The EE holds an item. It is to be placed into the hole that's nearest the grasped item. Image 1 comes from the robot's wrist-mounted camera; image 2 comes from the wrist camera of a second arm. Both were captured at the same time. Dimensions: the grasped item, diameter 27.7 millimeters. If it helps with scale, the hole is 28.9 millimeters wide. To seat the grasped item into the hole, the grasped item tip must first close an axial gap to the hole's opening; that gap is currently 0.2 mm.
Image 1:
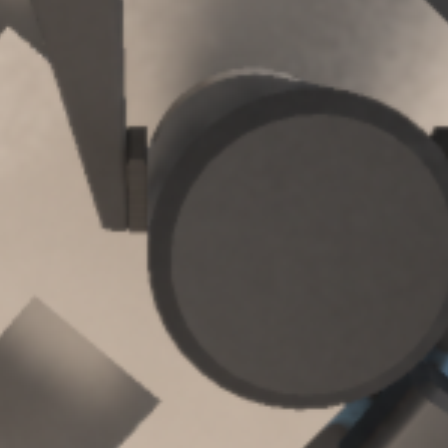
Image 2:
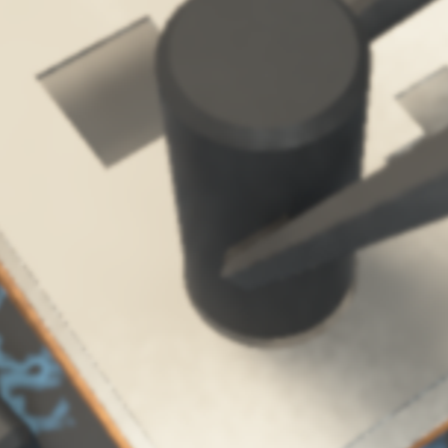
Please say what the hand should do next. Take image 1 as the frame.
It's lined up and straight, so guide it straight in.
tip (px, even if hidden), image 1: (250, 180)
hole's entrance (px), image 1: (249, 178)
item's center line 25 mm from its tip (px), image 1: (269, 204)
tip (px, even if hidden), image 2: (269, 267)
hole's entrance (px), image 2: (271, 268)
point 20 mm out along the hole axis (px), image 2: (270, 208)
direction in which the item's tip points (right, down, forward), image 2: [-0.05, 0.47, 0.88]
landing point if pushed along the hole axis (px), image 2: (269, 268)
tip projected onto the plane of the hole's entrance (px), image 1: (249, 180)
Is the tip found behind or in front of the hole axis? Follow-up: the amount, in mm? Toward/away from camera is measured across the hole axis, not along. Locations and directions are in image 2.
0 mm
